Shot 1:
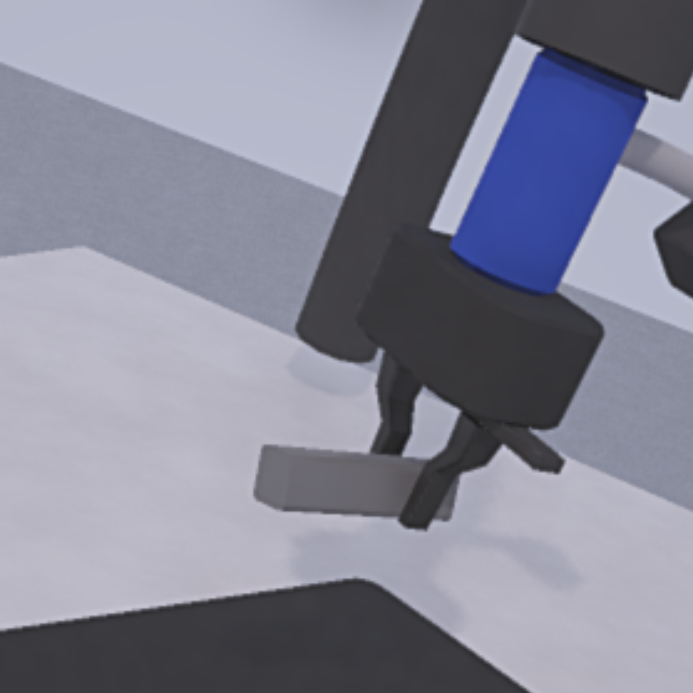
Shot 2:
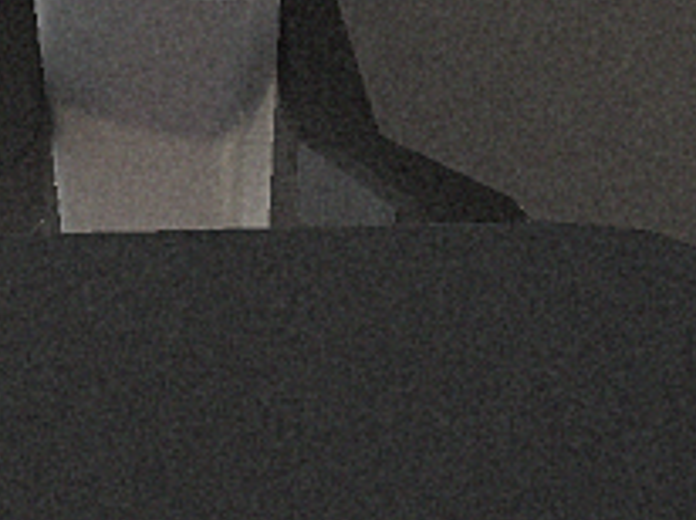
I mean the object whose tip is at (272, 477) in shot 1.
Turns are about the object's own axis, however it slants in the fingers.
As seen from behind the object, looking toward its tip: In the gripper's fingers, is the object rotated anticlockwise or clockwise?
clockwise
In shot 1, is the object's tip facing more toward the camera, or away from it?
toward
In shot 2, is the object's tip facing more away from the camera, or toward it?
away
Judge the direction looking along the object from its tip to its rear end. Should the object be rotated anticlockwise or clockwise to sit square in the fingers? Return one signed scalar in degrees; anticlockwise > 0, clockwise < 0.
-16
